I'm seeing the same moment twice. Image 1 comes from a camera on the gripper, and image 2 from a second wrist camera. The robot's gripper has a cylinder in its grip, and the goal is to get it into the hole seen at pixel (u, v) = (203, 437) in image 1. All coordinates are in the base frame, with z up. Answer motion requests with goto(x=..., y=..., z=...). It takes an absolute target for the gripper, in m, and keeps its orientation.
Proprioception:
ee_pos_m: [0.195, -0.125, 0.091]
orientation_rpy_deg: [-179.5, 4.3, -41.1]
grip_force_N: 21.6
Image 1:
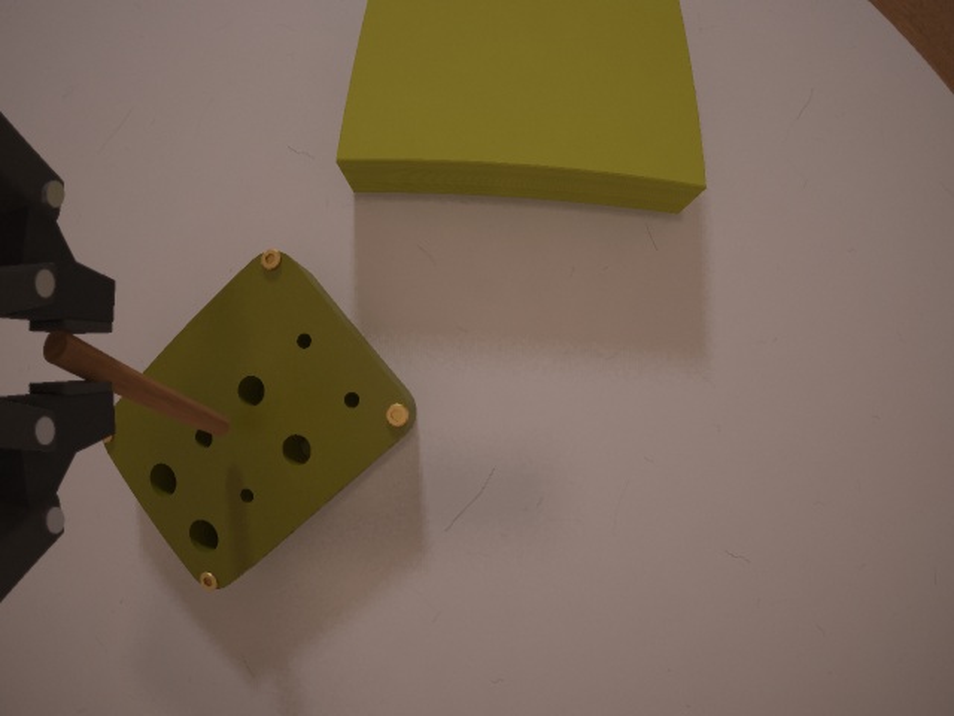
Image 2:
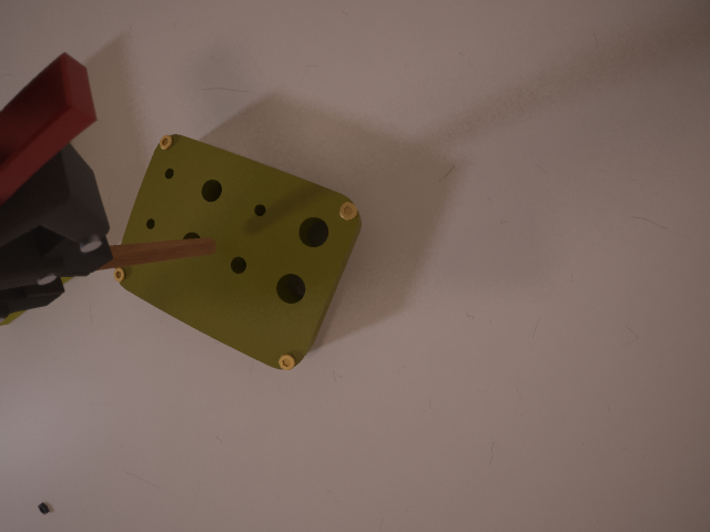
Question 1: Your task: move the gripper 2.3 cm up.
goto(x=0.195, y=-0.125, z=0.114)
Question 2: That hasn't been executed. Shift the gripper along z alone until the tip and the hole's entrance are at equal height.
goto(x=0.195, y=-0.125, z=0.083)
